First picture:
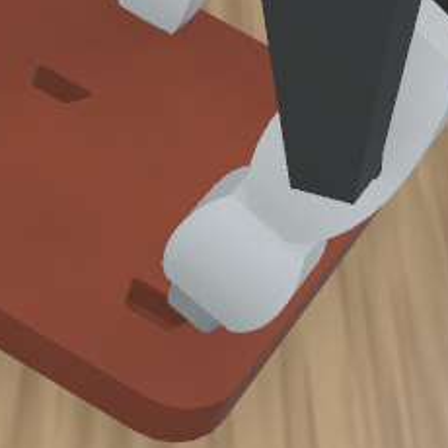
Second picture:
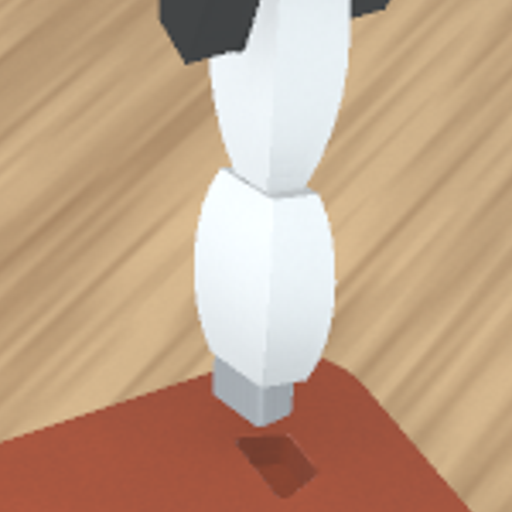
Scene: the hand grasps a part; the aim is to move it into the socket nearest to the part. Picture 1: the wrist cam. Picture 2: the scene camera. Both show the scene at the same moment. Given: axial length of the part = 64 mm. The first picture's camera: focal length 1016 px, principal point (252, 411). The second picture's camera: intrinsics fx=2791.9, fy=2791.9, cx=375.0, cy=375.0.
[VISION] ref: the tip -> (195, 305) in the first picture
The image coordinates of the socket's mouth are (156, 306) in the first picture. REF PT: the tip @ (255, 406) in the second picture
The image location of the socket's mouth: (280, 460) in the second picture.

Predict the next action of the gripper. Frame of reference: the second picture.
Swing the part's rear end 18.9° closer to the camera, pivoting on its tip. Shift the part 3 mm right and 5 mm closer to the camera. Then slide it straight in.
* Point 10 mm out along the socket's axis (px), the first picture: (169, 259)
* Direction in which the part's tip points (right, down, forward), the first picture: [-0.41, 0.32, 0.85]
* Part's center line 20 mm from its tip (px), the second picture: (265, 250)
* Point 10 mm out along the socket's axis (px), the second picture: (285, 398)
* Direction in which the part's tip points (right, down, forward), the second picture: [-0.07, 0.92, 0.39]
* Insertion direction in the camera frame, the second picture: [-0.08, 0.74, 0.66]
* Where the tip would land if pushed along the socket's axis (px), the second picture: (253, 431)
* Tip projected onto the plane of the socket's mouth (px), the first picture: (189, 323)
